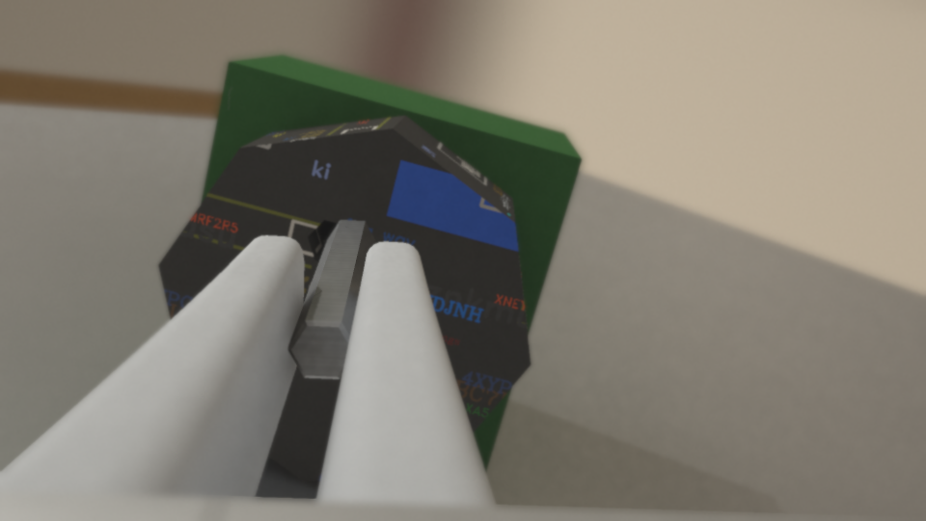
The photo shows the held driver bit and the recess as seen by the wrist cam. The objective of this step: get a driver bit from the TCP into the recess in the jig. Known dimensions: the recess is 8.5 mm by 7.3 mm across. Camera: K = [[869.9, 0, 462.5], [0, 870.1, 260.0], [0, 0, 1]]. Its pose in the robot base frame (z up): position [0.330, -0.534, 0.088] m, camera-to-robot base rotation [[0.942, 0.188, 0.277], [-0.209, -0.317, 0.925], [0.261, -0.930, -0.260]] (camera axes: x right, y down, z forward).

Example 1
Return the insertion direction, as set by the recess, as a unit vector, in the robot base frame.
[0.25, 0.97, 0.00]
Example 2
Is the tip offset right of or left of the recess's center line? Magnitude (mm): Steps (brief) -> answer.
Tip at [352, 240], recess at [331, 243]
Gap along the axis ≈ 7.4 mm
Pushed straight in, it lands at [359, 229]
Its miss has a component of 28.1 px right
Scale that way ≈ 5.87 px/mm
Offset = 28.1 / 5.87 = 4.8 mm
Answer: 4.8 mm right
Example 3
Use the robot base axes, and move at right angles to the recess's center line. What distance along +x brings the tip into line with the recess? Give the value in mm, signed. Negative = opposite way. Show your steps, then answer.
Move right ≈ -4.8 mm, along [0.93, -0.24, 0.26]
Move down in the image ≈ 2.4 mm, along [0.25, -0.07, -0.97]
x: -4.8 × 0.93 + 2.4 × 0.25 = -3.9 mm
Answer: -3.9
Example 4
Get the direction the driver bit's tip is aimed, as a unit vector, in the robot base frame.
[0.16, 0.99, 0.00]
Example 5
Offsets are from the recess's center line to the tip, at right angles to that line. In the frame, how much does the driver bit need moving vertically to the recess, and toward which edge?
2.4 mm, toward the bottom edge
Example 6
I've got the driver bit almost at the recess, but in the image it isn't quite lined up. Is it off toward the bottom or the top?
top
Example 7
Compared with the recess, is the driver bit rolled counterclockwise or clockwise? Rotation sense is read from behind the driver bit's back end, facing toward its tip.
Counterclockwise
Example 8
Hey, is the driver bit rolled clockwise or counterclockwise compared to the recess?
Counterclockwise
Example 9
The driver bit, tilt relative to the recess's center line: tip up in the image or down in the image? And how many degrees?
1 deg up
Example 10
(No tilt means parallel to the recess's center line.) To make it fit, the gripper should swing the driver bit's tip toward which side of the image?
Right
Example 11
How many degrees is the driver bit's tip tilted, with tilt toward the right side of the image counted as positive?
-5°
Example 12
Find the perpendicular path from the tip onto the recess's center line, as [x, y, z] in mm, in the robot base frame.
[-3.9, 1.0, -3.6]
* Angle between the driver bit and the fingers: 0 deg
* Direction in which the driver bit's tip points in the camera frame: [-0.05, -0.28, 0.96]
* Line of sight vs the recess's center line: 17 deg
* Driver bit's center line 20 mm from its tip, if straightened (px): [329, 274]
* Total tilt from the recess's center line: 5 deg
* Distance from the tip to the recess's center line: 5.4 mm
